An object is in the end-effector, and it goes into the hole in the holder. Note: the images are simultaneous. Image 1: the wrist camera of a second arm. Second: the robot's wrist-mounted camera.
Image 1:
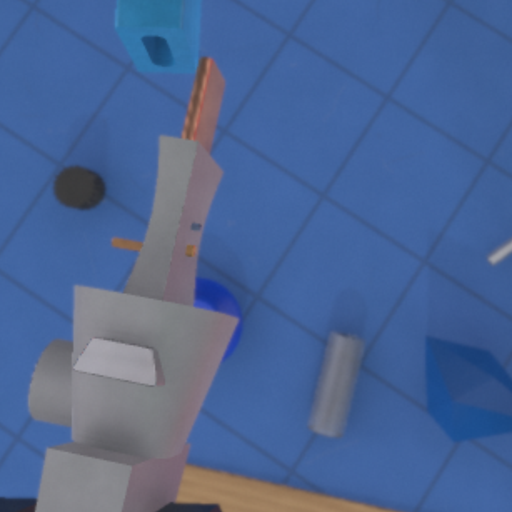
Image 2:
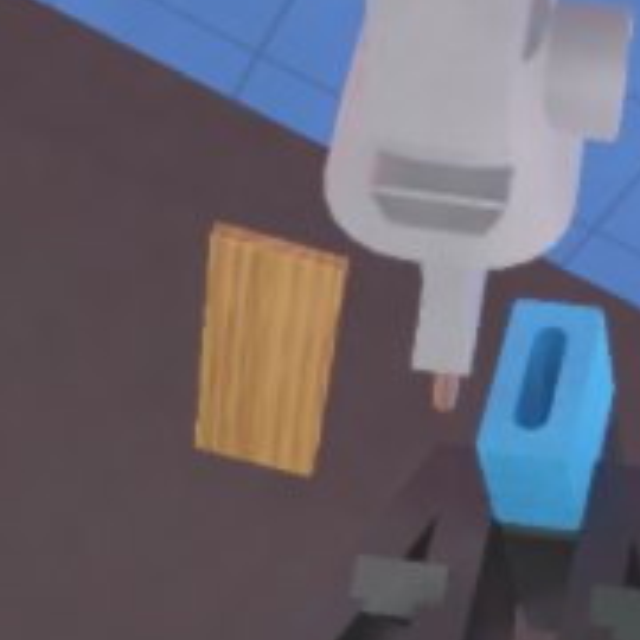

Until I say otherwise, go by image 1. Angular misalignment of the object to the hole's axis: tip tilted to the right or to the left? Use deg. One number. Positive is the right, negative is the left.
9.5

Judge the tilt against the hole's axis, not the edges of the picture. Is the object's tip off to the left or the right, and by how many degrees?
The right, 9.5°

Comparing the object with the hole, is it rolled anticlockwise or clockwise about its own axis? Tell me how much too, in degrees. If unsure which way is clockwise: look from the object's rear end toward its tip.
Anticlockwise, 5.8 degrees

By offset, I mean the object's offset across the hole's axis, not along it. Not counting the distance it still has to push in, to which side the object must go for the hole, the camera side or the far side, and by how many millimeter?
To the far side, 1.8 mm.

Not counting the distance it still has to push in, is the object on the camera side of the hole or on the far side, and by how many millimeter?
On the camera side, 1.8 mm.

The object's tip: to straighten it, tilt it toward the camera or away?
Away, by 1.8°.

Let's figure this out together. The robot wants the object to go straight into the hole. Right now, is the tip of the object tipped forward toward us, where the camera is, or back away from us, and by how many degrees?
Forward toward us, 1.8 degrees.
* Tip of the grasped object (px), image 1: (213, 70)
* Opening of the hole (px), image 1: (159, 51)
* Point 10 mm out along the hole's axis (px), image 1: (151, 171)
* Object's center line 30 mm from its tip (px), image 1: (124, 461)
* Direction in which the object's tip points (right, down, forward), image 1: [0.18, -0.95, 0.24]
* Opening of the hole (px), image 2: (541, 377)
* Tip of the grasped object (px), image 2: (451, 365)
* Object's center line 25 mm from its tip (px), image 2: (461, 59)
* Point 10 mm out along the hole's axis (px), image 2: (520, 270)
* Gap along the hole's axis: 1.9 mm
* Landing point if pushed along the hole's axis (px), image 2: (456, 384)
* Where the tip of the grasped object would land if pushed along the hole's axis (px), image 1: (214, 48)
